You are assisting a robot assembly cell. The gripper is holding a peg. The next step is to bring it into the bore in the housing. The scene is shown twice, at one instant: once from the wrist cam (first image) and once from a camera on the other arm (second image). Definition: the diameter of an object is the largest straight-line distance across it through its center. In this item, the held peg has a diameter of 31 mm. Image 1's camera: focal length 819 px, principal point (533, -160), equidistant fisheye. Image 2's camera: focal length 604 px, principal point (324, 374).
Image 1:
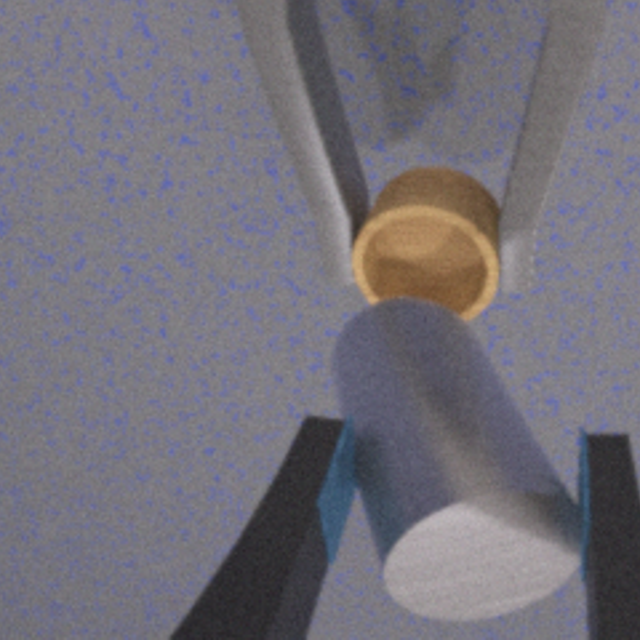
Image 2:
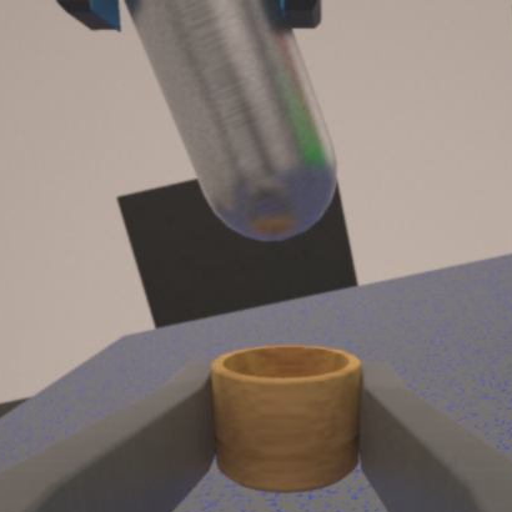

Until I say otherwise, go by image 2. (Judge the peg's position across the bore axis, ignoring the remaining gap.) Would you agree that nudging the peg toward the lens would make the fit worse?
Yes
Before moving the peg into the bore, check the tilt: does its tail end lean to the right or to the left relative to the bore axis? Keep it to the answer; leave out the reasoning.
Left
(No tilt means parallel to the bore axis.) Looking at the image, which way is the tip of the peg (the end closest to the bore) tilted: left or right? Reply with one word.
right
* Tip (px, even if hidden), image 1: (393, 330)
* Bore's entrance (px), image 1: (424, 270)
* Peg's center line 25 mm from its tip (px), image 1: (419, 398)
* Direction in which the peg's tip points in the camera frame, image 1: [-0.34, 0.00, 0.94]
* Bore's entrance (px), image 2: (286, 361)
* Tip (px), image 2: (293, 235)
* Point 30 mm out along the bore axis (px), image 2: (284, 236)
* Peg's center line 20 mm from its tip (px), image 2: (260, 149)
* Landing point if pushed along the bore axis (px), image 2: (295, 362)
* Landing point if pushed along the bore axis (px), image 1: (414, 264)
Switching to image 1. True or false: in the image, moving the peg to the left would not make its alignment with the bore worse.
False
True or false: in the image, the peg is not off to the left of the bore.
False
